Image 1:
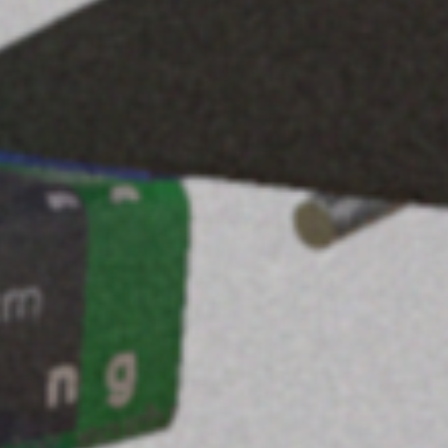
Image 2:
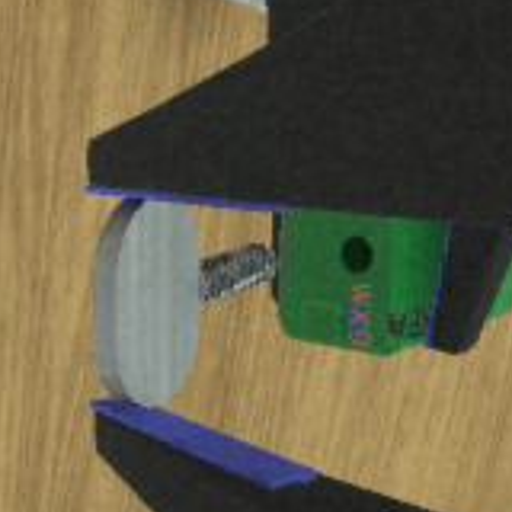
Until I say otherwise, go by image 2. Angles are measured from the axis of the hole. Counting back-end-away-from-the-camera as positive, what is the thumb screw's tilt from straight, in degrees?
-10 degrees
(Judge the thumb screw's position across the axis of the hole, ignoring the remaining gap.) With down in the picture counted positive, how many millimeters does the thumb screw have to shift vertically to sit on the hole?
1 mm
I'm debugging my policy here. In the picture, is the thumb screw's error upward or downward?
Upward
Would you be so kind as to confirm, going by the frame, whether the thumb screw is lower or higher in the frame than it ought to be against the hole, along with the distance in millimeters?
Higher, 1 mm
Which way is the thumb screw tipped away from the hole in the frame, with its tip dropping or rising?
rising
